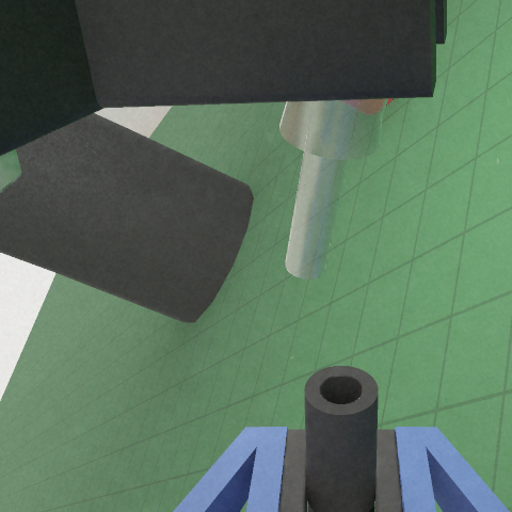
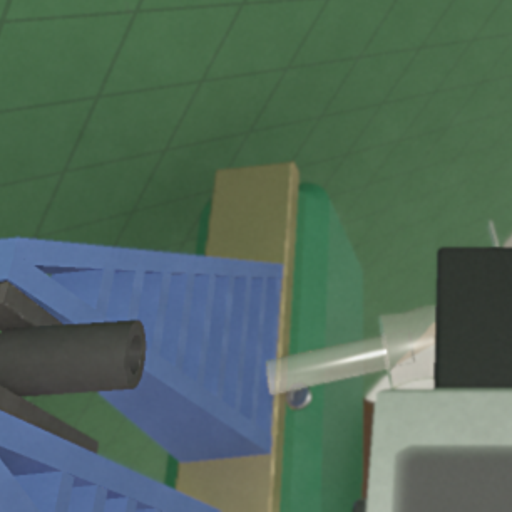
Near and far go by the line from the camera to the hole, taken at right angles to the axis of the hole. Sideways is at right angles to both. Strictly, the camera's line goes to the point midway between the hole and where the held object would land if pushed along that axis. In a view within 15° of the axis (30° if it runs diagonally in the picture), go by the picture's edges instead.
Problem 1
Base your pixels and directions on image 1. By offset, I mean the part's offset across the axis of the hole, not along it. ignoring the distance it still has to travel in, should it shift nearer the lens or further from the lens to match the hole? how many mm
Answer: further from the lens, 1.1 mm
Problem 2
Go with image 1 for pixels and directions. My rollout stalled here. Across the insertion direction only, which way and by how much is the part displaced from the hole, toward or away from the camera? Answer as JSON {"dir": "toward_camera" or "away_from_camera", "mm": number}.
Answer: {"dir": "toward_camera", "mm": 1.1}
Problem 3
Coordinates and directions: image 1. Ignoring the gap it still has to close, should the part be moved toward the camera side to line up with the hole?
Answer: No
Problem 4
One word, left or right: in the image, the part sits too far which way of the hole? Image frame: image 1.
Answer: left
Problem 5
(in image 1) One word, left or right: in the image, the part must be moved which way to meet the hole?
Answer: right
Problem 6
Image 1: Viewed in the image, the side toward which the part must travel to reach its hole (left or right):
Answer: Right
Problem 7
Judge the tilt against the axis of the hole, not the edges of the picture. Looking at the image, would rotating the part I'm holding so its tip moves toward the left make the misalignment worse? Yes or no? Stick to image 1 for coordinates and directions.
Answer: Yes
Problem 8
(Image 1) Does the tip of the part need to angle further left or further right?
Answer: Further right
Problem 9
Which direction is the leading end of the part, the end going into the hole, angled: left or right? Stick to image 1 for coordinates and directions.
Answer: left
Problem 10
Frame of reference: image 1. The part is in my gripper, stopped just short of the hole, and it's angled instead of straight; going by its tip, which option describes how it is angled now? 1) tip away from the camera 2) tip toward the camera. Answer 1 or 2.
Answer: 1
